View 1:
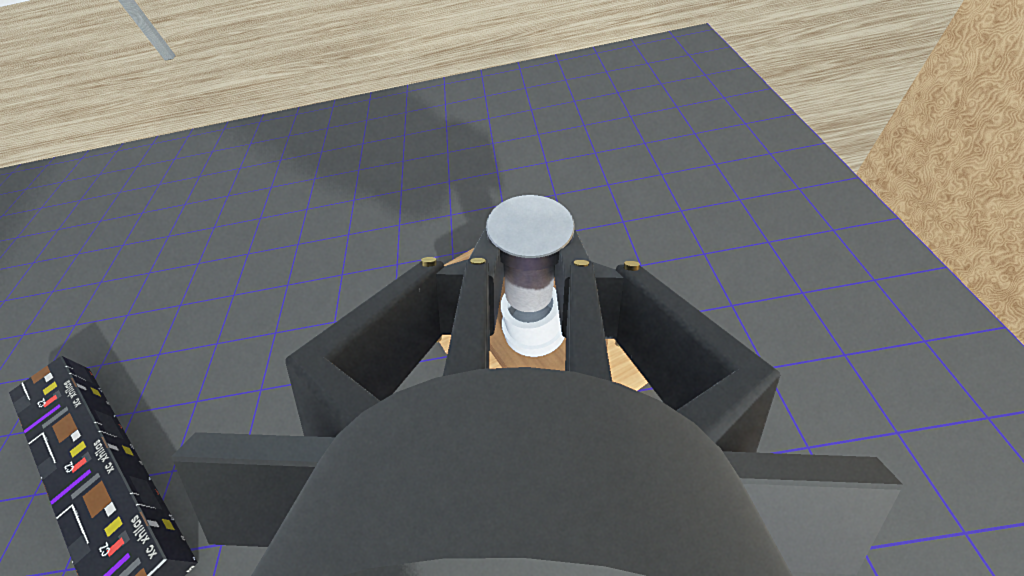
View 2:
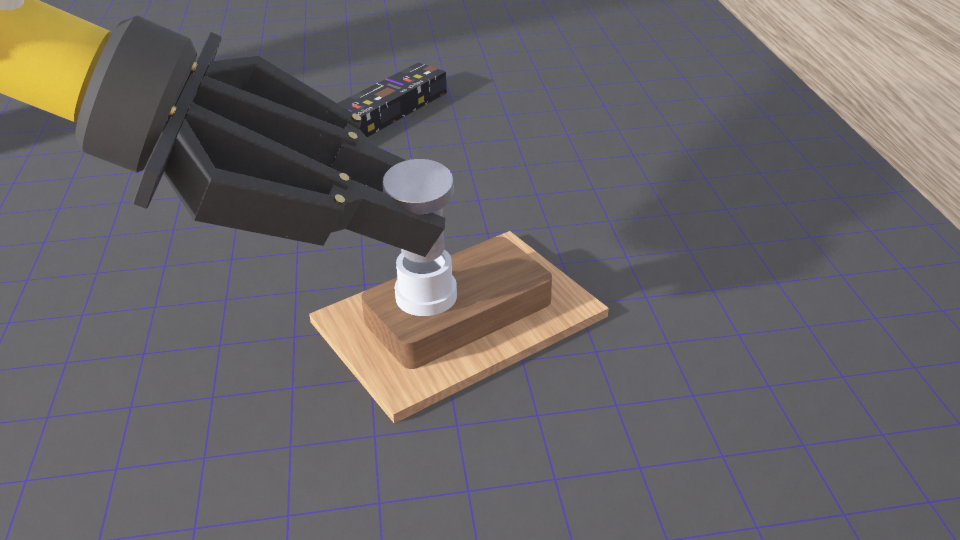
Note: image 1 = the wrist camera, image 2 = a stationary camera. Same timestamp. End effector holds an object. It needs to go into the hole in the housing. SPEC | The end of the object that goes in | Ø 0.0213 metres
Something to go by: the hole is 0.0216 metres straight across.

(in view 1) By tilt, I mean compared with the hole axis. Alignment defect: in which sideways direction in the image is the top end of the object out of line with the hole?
Right
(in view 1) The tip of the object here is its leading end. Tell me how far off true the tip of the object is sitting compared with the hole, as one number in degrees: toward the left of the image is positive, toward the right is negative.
7°
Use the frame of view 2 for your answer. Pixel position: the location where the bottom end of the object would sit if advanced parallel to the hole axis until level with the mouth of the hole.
(423,261)
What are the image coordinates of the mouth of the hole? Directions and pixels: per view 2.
(423,261)
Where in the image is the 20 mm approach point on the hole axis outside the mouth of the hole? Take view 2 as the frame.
(421,228)
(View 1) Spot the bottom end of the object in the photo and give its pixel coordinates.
(528,294)
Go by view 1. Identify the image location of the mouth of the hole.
(530,303)
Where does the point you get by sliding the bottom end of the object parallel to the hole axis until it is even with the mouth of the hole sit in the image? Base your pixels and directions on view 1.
(530,303)
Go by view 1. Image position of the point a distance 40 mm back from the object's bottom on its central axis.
(530,232)
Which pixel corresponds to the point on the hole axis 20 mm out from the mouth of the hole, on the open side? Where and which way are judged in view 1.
(525,276)
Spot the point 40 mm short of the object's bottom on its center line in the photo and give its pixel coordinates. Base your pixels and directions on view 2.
(418,187)
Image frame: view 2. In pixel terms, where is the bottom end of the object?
(423,250)
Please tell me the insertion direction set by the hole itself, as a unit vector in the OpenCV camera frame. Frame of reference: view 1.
[0.14, 0.59, 0.79]
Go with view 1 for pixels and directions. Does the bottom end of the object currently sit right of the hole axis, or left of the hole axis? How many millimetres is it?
0 mm
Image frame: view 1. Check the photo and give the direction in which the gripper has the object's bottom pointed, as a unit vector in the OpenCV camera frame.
[0.02, 0.60, 0.80]
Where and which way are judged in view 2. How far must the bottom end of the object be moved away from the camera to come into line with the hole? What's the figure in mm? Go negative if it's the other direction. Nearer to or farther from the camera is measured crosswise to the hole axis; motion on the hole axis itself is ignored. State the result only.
0
